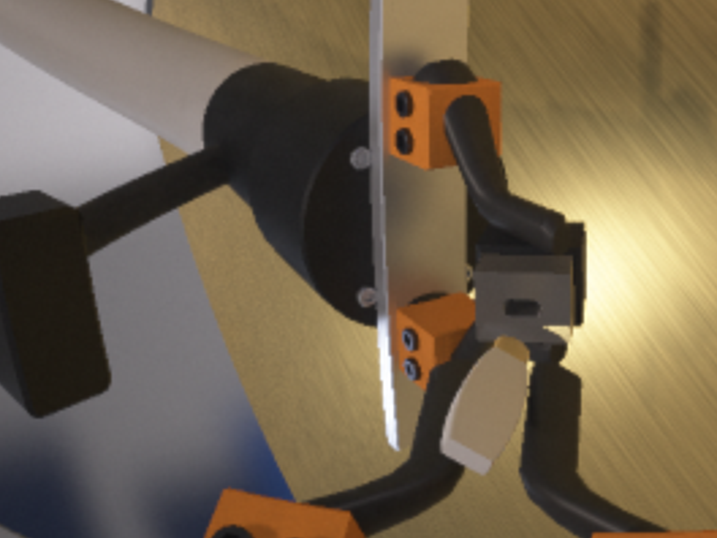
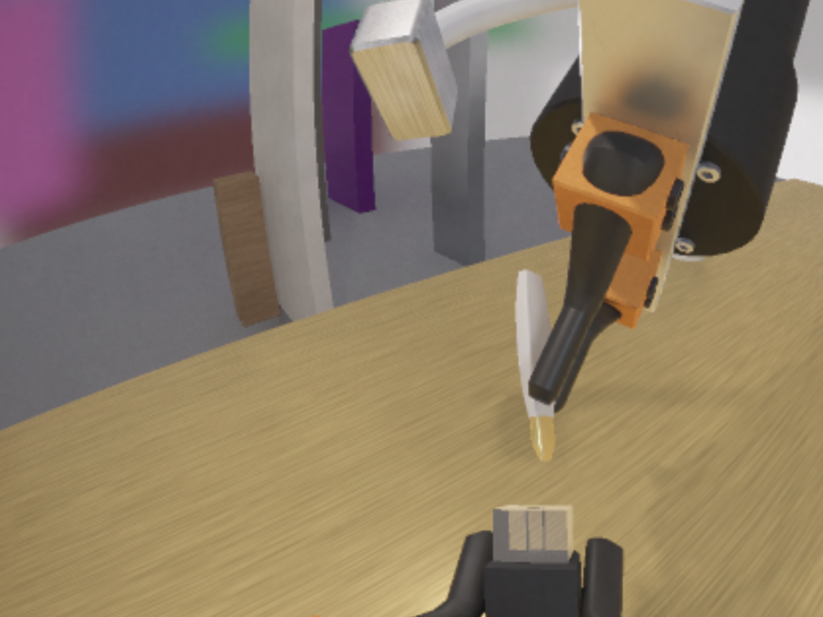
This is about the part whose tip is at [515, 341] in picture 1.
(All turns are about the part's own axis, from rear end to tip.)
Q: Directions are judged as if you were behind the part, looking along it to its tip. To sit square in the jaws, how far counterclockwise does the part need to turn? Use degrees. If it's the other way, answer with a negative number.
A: 30
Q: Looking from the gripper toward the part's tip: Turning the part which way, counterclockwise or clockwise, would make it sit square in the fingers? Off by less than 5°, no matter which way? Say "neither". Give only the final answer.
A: counterclockwise
